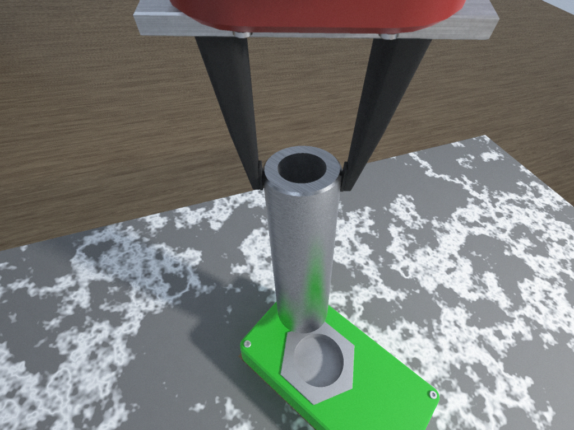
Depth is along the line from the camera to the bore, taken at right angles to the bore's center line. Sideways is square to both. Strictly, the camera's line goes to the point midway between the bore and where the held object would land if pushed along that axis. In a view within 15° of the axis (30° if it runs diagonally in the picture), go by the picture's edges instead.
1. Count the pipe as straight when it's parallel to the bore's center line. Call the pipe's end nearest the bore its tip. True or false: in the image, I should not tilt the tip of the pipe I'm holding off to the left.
False
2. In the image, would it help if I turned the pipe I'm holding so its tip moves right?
No
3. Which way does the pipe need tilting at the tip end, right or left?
Left
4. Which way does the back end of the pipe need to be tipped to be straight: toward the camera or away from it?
The back end needs to be tipped toward the camera.
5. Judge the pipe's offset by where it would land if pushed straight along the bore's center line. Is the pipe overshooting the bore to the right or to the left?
left
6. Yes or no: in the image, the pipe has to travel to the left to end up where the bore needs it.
No
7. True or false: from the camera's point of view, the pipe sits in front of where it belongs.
False
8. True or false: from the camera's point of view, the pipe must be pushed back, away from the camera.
False
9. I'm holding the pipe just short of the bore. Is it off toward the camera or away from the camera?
It's off away from the camera.
